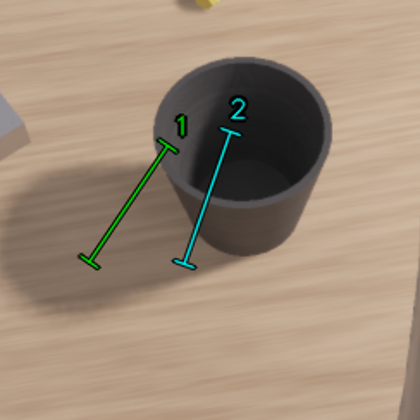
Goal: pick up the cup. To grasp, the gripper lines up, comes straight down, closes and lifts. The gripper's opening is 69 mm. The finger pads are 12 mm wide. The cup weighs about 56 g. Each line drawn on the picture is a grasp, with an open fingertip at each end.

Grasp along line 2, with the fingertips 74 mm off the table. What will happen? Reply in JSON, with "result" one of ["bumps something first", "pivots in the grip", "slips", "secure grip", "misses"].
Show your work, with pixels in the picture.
Open fingertips: (184, 264) and (230, 131)
Way in: clear.
Between the pads: nothing. They close 3 mm short of it.
Answer: {"result": "misses"}
